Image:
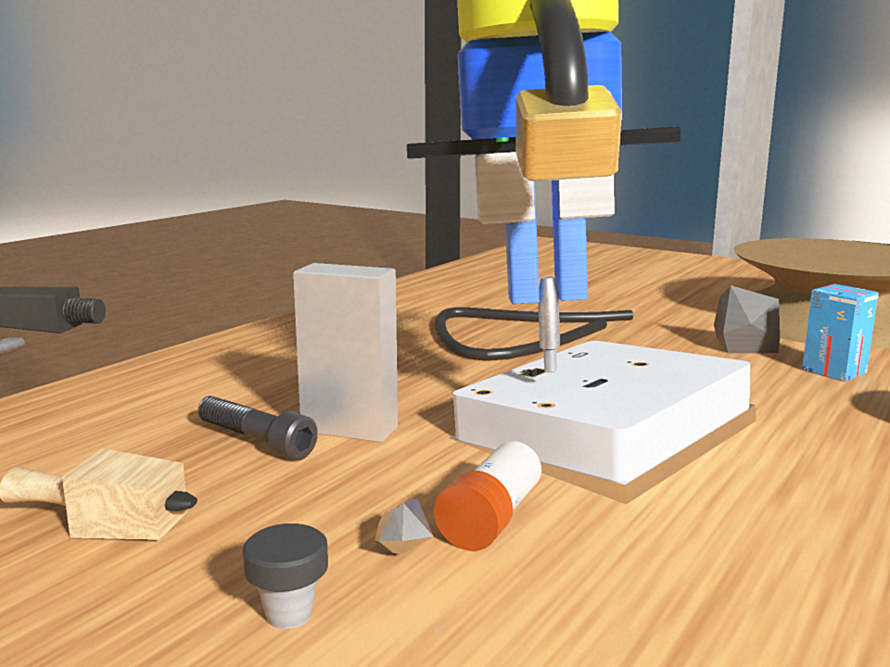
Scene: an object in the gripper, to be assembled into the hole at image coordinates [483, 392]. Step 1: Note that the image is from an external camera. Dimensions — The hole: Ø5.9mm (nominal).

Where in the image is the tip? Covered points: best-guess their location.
x=550, y=371

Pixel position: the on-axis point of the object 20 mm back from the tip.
x=549, y=326

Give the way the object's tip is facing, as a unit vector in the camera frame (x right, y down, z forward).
[0.06, 0.97, 0.22]

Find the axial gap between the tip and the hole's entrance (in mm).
7.4 mm

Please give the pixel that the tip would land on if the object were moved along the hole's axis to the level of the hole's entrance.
x=551, y=388

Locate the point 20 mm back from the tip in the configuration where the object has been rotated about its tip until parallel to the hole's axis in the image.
x=549, y=326

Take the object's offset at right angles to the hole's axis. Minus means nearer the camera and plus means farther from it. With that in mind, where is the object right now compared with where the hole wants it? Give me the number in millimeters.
+2.3 mm

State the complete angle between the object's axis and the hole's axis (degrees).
0 deg

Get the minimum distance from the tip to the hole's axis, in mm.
29.1 mm
